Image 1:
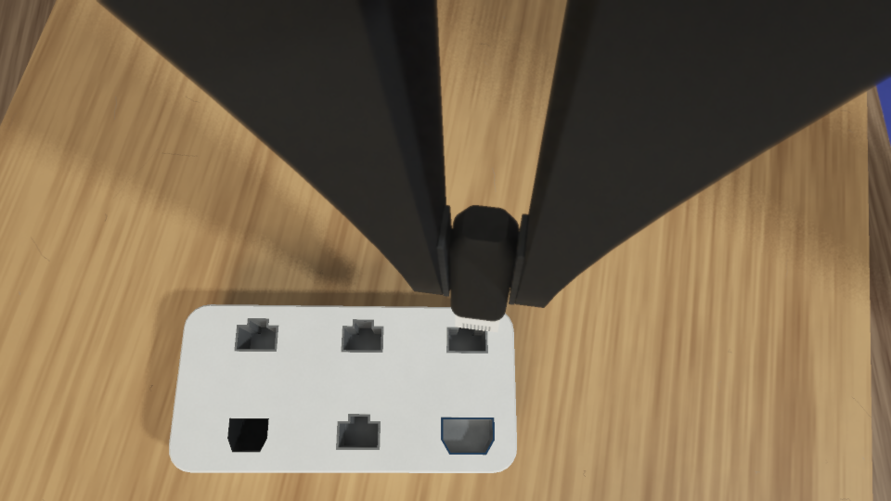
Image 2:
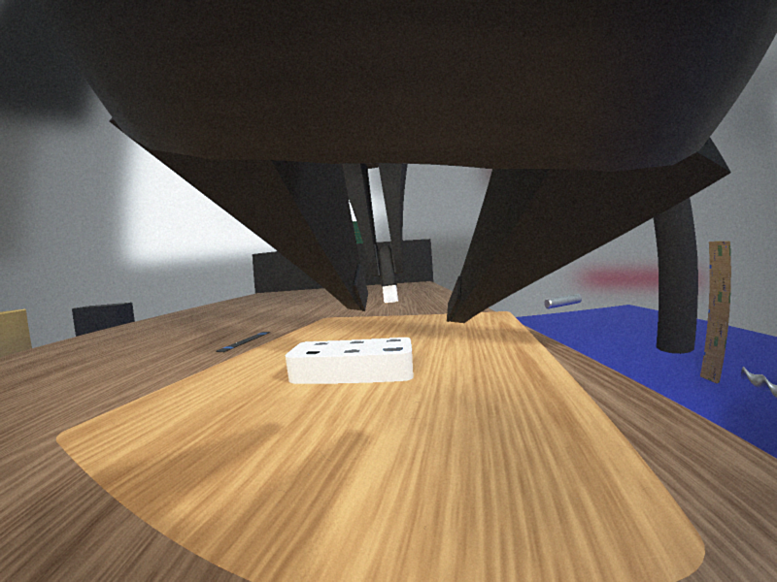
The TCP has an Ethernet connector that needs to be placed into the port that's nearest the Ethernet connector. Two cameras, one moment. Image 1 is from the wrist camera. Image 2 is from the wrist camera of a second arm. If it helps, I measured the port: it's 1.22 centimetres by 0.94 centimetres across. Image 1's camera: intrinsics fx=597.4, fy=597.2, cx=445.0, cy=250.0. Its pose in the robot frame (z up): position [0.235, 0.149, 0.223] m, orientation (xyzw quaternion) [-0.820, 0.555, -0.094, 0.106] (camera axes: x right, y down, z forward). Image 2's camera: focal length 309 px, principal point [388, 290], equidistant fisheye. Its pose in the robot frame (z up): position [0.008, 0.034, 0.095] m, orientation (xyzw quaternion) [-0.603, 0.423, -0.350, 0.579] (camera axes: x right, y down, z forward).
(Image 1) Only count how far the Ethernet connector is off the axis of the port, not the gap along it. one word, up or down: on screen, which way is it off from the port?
up
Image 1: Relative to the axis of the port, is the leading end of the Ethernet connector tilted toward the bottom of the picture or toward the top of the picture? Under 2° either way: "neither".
Down
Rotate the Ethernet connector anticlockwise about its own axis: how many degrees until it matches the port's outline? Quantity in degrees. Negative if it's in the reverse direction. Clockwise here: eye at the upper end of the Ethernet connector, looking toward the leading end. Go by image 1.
+8.1
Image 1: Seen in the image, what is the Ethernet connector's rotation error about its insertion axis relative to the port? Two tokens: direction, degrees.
clockwise 8.1
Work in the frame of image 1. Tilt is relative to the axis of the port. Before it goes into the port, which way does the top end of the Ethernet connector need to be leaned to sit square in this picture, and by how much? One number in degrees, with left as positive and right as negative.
-3.1°
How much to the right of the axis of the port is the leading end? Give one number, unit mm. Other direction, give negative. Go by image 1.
0
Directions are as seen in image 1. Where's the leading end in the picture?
[477, 318]
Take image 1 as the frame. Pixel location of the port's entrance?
[467, 340]
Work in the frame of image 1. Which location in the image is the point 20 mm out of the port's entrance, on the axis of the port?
[472, 331]
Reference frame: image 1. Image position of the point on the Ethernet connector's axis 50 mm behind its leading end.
[485, 228]
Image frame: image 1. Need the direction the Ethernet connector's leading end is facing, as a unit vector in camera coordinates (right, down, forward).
[0.02, 0.46, 0.89]
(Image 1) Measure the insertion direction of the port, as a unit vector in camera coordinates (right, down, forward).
[-0.04, 0.28, 0.96]
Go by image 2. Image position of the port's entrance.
[393, 340]
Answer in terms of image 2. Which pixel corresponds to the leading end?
[391, 302]
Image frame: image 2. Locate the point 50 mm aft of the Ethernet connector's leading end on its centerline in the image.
[385, 249]
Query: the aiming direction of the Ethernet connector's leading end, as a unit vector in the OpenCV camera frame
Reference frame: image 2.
[0.11, 0.99, -0.11]
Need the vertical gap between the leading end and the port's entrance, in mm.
36 mm
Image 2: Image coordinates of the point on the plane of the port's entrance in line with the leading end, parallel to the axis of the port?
[393, 340]
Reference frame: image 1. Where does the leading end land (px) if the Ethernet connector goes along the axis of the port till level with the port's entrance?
[468, 337]
